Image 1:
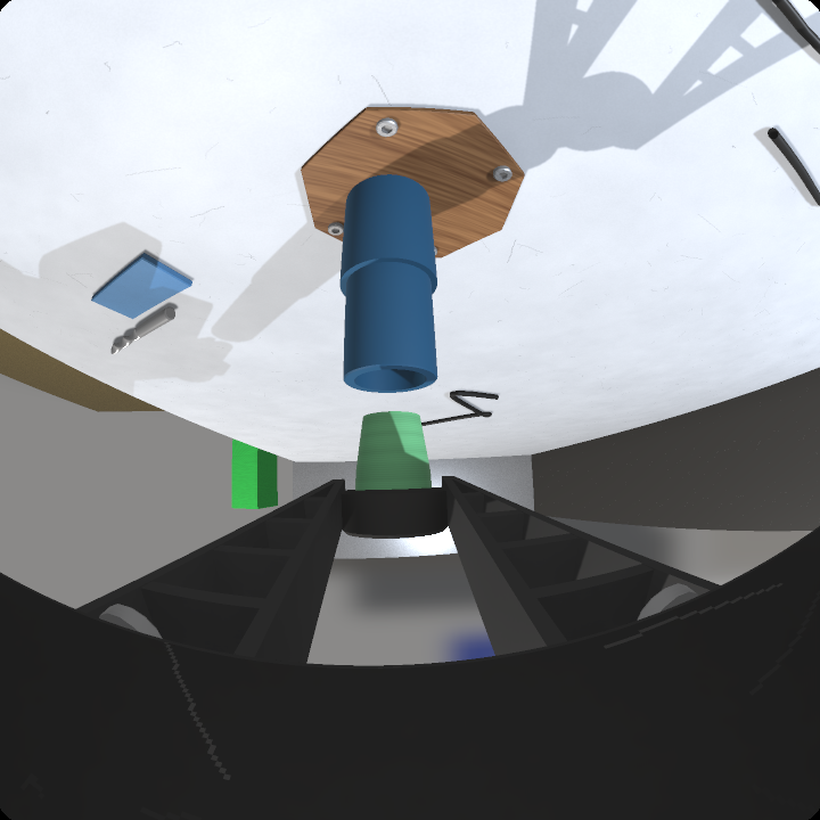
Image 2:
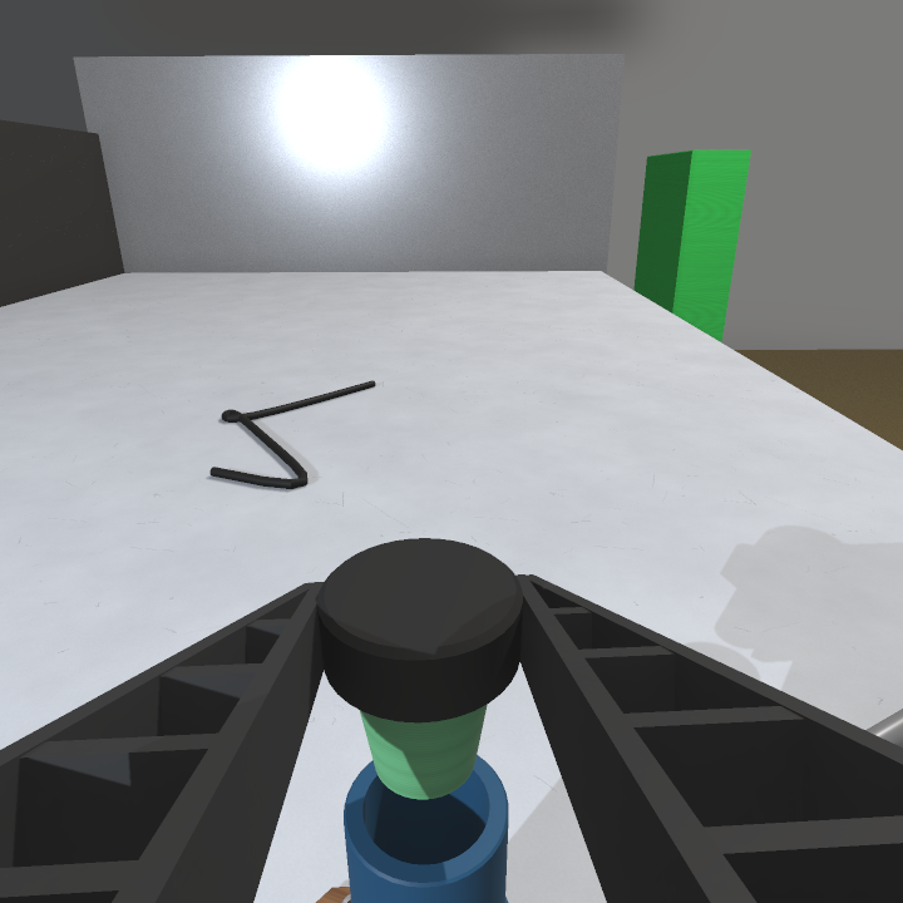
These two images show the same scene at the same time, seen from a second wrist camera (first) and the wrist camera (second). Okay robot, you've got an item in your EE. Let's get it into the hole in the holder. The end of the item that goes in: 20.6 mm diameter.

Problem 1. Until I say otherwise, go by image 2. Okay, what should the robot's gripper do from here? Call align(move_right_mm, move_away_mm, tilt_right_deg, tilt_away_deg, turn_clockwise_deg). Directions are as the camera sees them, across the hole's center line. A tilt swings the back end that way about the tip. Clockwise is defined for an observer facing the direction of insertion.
align(0.0, 0.0, 0, 0, 0)
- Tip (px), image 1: (391, 417)
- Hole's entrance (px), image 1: (390, 380)
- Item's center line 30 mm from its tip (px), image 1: (394, 524)
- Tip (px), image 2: (425, 755)
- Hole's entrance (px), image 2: (426, 803)
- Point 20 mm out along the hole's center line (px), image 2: (423, 710)
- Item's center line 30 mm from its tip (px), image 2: (420, 597)
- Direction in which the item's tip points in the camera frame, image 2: [0.00, 0.93, 0.38]
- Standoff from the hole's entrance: 1.07 cm
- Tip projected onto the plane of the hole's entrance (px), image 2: (426, 803)
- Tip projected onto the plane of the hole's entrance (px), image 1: (390, 380)
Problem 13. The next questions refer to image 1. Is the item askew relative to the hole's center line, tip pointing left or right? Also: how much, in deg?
0.0 degrees
